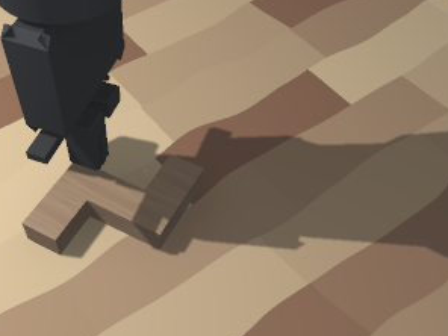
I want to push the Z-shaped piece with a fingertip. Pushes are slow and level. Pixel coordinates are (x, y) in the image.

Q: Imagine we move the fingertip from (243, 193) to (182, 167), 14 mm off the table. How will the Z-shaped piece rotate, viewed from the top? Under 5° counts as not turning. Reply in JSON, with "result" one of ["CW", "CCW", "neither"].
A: {"result": "CCW"}

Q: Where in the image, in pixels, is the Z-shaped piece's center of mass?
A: (116, 203)
